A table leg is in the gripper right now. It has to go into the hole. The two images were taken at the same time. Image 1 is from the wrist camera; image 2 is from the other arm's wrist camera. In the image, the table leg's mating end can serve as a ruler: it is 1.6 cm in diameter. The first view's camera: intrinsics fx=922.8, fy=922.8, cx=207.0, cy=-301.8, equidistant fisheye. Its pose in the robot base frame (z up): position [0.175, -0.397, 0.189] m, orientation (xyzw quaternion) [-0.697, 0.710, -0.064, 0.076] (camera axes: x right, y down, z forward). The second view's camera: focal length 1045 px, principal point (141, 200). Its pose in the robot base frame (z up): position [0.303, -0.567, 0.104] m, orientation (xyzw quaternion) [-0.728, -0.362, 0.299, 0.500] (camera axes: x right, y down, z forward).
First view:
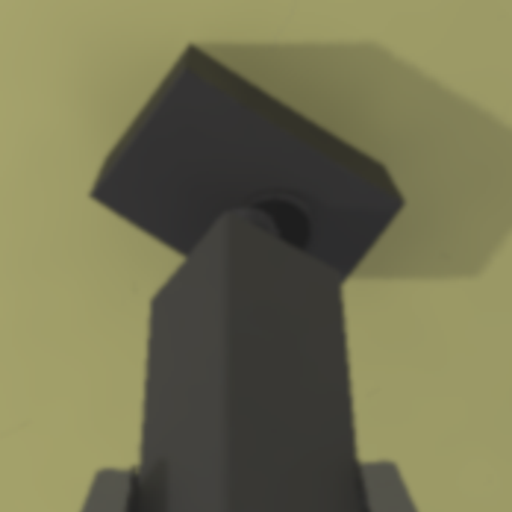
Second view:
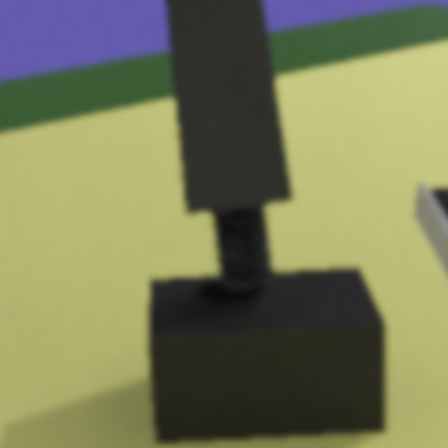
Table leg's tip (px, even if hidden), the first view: (244, 235)
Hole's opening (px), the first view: (274, 232)
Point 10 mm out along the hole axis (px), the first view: (276, 248)
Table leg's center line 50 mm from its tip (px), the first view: (246, 368)
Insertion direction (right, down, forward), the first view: [0.02, 0.20, 0.98]
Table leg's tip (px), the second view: (246, 280)
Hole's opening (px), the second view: (228, 291)
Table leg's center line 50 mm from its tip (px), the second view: (224, 100)
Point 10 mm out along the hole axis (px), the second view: (227, 257)
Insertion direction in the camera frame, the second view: [0.07, 0.94, 0.32]
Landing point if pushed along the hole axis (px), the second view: (247, 284)
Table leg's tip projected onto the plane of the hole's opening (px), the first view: (244, 234)
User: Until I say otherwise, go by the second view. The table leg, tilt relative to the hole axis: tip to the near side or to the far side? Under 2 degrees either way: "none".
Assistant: Near side
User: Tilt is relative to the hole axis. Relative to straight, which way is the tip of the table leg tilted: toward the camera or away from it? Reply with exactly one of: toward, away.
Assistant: toward
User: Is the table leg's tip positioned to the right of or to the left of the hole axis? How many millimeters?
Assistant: Right, 5 mm
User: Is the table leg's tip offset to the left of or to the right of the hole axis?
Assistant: Right
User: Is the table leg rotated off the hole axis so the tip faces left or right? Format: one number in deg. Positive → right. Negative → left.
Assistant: 4
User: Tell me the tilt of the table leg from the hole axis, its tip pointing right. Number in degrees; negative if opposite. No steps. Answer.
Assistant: 4
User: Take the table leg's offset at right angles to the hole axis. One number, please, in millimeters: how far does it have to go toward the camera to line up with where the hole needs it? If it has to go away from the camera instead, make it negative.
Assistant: +4 mm
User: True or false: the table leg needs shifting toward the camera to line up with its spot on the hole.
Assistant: True
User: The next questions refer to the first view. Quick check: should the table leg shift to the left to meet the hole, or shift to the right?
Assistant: It should shift to the right.
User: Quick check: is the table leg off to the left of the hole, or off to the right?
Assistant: It's off to the left.
